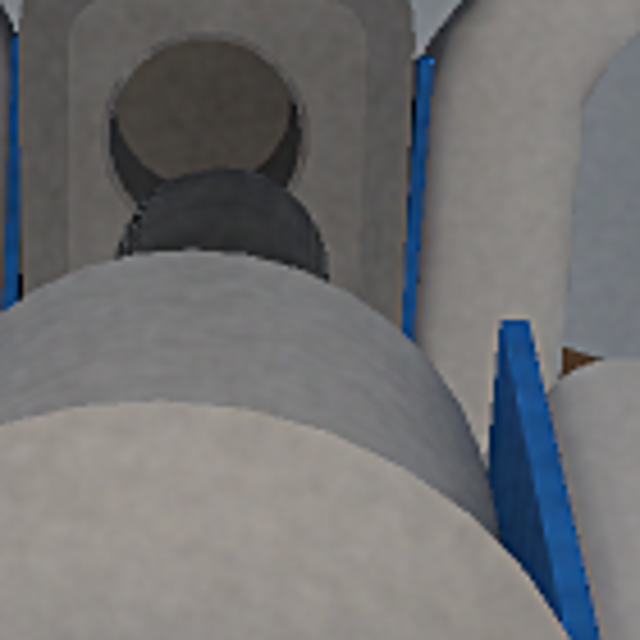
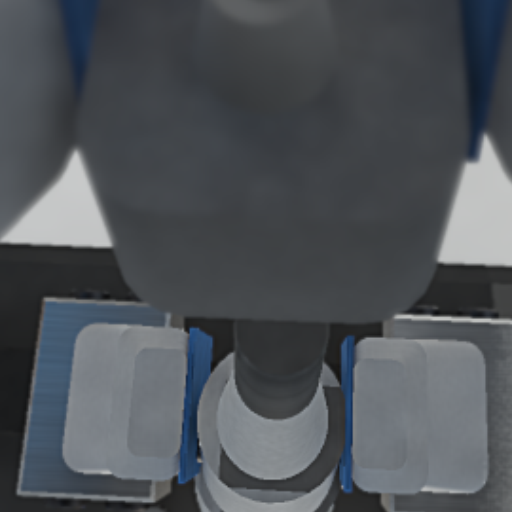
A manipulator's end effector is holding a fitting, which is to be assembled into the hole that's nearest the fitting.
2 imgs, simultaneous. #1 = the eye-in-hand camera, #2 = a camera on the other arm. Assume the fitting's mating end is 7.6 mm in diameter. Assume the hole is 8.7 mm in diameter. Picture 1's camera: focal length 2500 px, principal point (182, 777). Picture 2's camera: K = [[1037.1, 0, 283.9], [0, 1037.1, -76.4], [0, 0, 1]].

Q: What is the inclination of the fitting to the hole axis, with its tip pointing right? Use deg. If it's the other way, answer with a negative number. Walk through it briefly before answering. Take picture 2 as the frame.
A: Tip at (281, 326)
50 mm back along its center line: (268, 462)
If it were straight, that would be at (286, 463)
The difference has a component of 18.4 px left
At about 8.55 px/mm, that's 18.4 / 8.55 = 2.2 mm
Its tail end leans asin(2.2 / 50) = 3° that way, so its tip points right
So: 3

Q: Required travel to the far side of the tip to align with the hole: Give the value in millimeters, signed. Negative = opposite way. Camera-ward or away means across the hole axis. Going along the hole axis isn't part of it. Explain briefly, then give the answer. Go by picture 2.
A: Tip at (281, 326), hole at (272, 190)
Gap along the axis ≈ 25.3 mm
Pushed straight in, it lands at (277, 192)
Its miss has a component of 2.5 px to the near side
Scale that way ≈ 15.64 px/mm
Offset = 2.5 / 15.64 = 0.2 mm
So: 0.2

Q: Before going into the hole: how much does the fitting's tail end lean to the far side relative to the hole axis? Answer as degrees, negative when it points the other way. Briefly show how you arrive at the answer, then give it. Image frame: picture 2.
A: Tip at (281, 326)
50 mm back along its center line: (268, 462)
If it were straight, that would be at (286, 463)
The difference has a component of 2.0 px to the far side
At about 9.45 px/mm, that's 2.0 / 9.45 = 0.2 mm
Its tail end leans asin(0.2 / 50) = 0° that way
So: 0

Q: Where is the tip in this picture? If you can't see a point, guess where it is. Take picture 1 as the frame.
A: (221, 272)

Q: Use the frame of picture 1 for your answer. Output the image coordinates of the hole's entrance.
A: (205, 138)

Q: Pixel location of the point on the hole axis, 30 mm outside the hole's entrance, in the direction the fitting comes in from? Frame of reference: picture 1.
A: (215, 309)

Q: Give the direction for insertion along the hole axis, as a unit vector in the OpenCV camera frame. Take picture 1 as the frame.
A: [0.00, -0.43, 0.91]

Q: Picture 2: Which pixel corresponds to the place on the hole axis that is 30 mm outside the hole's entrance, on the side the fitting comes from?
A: (278, 343)

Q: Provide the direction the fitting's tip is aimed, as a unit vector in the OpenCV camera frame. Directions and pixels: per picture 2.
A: [0.03, -0.62, -0.78]

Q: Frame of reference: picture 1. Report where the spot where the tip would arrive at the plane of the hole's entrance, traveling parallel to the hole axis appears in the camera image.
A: (211, 135)
